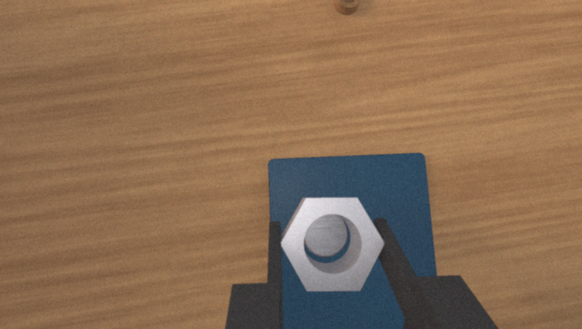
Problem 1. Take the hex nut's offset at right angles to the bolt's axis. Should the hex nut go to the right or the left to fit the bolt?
It should go to the right.
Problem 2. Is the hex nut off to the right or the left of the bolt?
It's off to the left.
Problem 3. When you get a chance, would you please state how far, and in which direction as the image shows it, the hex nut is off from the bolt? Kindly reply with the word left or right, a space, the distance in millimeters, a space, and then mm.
left 0.9 mm
